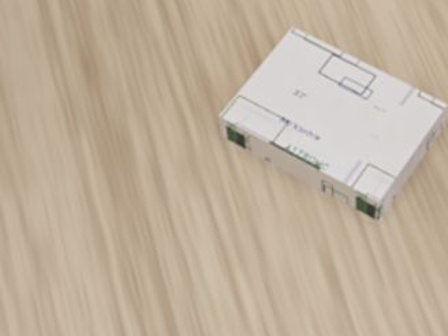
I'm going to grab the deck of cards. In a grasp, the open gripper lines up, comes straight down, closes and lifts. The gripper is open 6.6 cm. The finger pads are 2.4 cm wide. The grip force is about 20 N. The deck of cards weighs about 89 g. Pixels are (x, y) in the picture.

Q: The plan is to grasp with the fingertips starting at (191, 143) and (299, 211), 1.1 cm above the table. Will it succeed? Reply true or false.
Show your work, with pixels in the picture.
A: Way in: clear.
Between the pads: nothing. They close 0.5 cm to the side of it.
Answer: false
